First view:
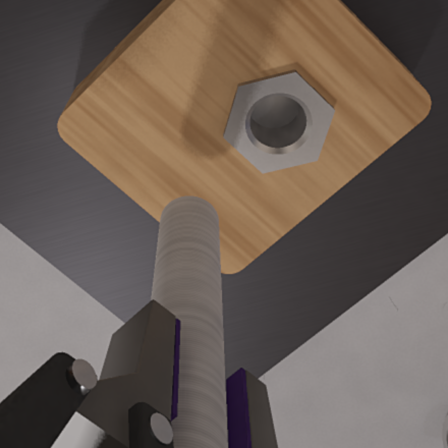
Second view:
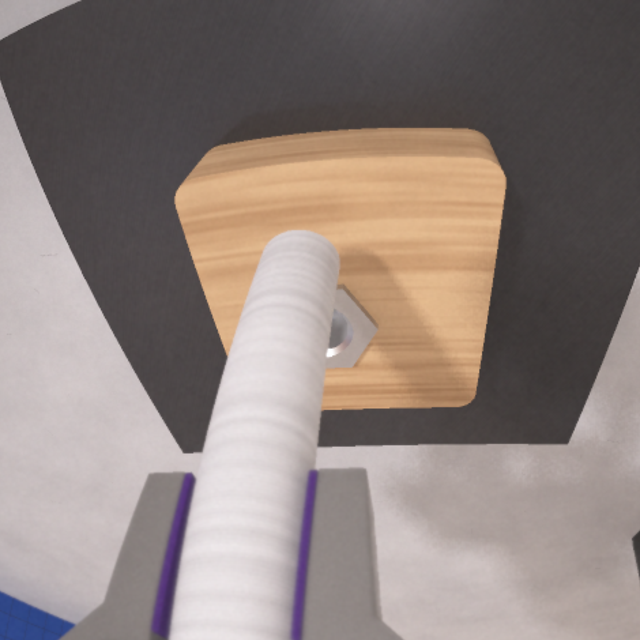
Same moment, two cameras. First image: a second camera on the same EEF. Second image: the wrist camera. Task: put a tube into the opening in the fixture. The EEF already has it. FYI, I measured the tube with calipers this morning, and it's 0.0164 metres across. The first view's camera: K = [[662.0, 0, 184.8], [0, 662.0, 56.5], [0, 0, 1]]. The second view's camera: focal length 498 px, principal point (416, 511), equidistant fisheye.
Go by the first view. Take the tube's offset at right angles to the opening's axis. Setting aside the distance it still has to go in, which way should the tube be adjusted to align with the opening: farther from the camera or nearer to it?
Nearer
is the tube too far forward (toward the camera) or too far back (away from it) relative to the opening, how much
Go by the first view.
too far back, 20.0 mm
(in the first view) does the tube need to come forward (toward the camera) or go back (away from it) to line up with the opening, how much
forward, 20.0 mm
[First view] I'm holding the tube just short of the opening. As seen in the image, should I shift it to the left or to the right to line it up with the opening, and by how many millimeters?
To the right, 27.4 mm
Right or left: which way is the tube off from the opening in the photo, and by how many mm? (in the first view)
Left, 27.4 mm
